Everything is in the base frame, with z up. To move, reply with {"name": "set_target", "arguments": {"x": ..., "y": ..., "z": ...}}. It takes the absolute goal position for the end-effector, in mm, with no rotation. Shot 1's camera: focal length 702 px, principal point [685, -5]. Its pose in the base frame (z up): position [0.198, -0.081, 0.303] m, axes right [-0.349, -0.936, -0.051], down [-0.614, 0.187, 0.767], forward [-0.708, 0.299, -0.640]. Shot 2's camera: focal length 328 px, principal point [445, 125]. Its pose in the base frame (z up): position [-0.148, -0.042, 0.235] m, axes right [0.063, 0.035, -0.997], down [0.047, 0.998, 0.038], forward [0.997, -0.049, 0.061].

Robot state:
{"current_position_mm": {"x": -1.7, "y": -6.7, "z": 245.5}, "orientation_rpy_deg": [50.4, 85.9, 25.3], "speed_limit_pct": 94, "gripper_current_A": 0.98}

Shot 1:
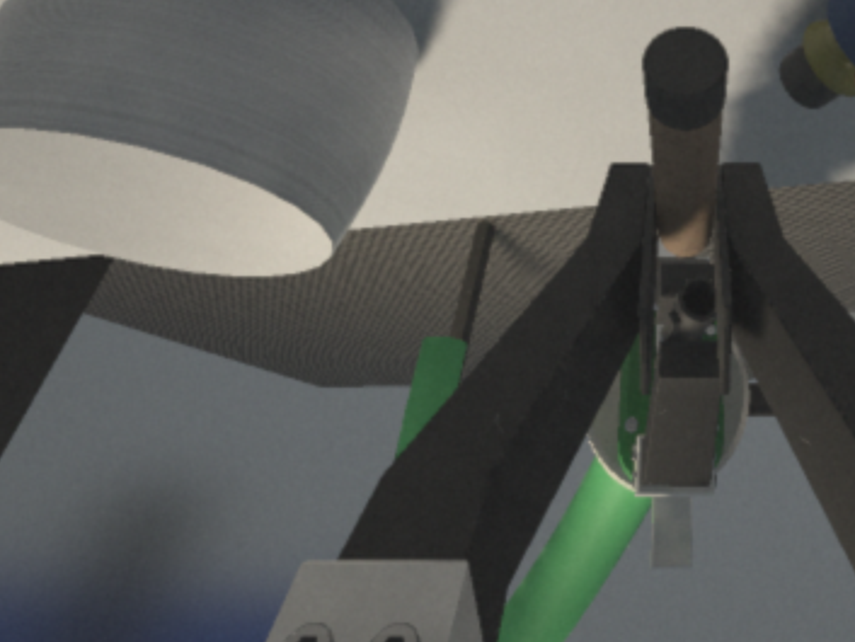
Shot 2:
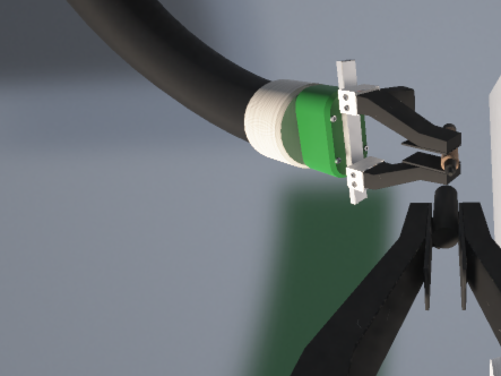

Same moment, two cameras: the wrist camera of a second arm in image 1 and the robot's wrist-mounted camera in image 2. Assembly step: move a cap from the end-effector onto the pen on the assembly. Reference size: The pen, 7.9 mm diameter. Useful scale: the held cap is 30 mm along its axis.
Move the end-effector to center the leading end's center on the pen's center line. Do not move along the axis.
{"name": "set_target", "arguments": {"x": -0.2, "y": -3.0, "z": 243.1}}
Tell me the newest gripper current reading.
0.98 A
